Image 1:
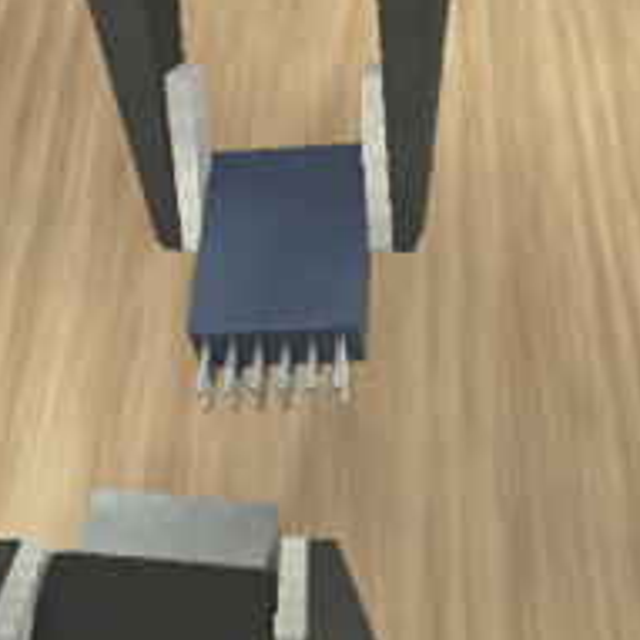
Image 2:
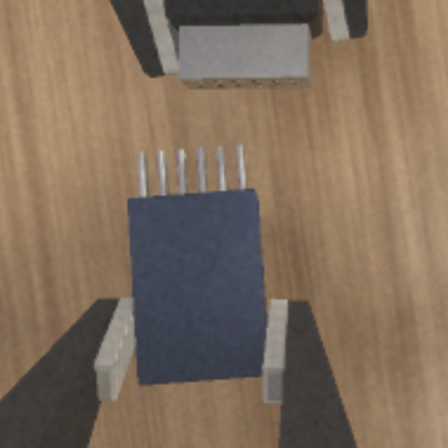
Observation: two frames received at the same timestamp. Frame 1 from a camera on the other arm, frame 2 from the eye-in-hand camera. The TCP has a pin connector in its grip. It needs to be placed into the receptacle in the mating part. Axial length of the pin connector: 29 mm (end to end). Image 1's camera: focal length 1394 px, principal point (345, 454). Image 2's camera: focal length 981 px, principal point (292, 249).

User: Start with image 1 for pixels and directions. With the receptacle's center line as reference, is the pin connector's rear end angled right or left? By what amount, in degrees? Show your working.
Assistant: Tip at (271, 399)
20 mm back along its center line: (288, 235)
If it were straight, that would be at (306, 243)
The difference has a component of 19.5 px left
At about 10.01 px/mm, that's 19.5 / 10.01 = 1.9 mm
Its rear end leans asin(1.9 / 20) = 5° that way, so its tip points right
Final answer: left, 5°
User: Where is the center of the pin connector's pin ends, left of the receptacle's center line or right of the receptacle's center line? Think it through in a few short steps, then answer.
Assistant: Tip at (271, 399), receptacle at (191, 517)
Gap along the axis ≈ 9.9 mm
Pushed straight in, it lands at (251, 488)
Its miss has a component of 52.2 px right
Scale that way ≈ 11.15 px/mm
Offset = 52.2 / 11.15 = 4.7 mm
Final answer: right
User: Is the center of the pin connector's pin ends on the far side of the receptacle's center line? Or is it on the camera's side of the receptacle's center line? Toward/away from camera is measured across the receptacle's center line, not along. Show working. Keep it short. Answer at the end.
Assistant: Image 1: tip at (271, 399), receptacle at (191, 517)
Image 2: tip at (191, 151), receptacle at (246, 83)
Let g be the gap along the axis, d the offset away from image 1's camera, and s the offset to the right in image 1
s ≈ 4.7 mm
In image 1 it looks 12.2 mm out along the axis: 0.85 g - 0.52 d + 0.01 s = 12.2
In image 2 it looks 8.8 mm out along the axis: 0.98 g + 0.19 d + 0.08 s = 8.8
Solving: g = 10.0 mm, d = -7.1 mm
Final answer: camera's side
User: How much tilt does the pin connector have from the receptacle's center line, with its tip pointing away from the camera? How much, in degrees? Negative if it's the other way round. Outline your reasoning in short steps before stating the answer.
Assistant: Tip at (271, 399)
20 mm back along its center line: (288, 235)
If it were straight, that would be at (306, 243)
The difference has a component of 4.6 px towards the camera
At about 6.97 px/mm, that's 4.6 / 6.97 = 0.7 mm
Its rear end leans asin(0.7 / 20) = 2° that way, so its tip points away from the camera
Final answer: 2
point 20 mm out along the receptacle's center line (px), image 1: (232, 351)
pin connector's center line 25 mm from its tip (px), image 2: (203, 345)
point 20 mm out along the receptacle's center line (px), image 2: (245, 231)
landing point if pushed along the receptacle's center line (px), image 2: (191, 75)
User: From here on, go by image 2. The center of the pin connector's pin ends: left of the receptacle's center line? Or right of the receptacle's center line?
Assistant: left
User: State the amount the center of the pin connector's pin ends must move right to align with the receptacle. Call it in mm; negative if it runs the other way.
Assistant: 7.2
